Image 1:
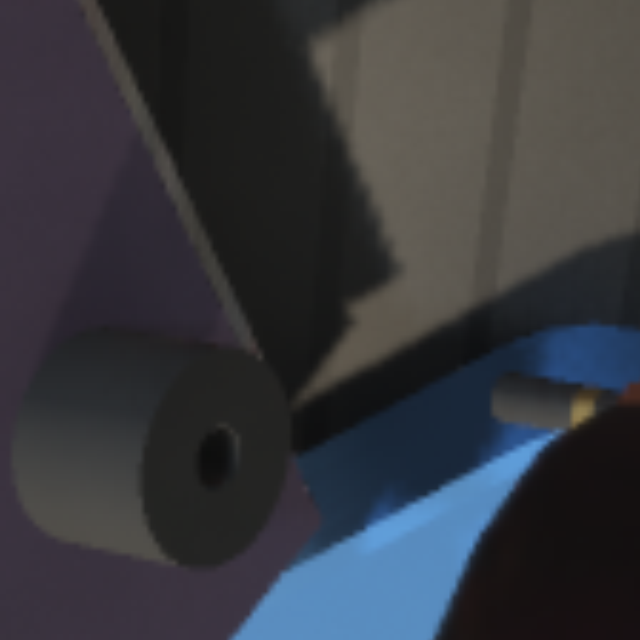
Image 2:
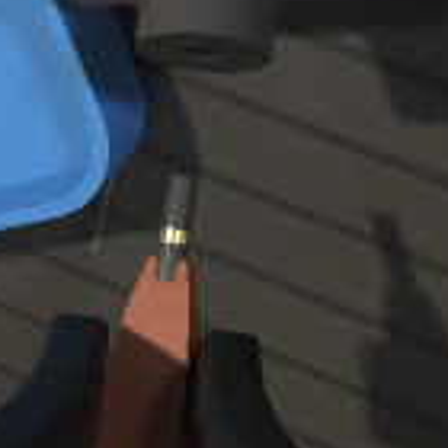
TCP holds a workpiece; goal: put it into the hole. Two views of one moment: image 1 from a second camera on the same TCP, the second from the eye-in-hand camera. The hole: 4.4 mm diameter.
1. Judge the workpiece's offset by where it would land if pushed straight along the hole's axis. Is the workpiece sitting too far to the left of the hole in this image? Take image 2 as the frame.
Yes
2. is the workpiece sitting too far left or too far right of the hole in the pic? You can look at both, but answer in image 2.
too far left
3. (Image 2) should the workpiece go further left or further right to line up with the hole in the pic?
further right
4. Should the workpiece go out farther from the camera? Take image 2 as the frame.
No
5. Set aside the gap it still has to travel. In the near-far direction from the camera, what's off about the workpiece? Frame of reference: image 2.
It's too far from the camera.
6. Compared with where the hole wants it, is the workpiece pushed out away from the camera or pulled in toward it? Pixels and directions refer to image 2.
Pushed out
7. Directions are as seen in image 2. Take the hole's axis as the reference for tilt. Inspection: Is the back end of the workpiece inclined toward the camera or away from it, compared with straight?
The back end is inclined 5° away from the camera.
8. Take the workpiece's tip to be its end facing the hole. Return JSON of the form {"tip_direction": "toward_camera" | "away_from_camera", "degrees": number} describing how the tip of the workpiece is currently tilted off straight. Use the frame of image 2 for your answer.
{"tip_direction": "toward_camera", "degrees": 5}
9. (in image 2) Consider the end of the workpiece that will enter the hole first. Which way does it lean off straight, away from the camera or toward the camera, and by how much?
Toward the camera, 5°
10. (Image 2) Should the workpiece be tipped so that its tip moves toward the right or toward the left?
Its tip should move toward the left.
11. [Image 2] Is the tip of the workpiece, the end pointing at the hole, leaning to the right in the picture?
Yes
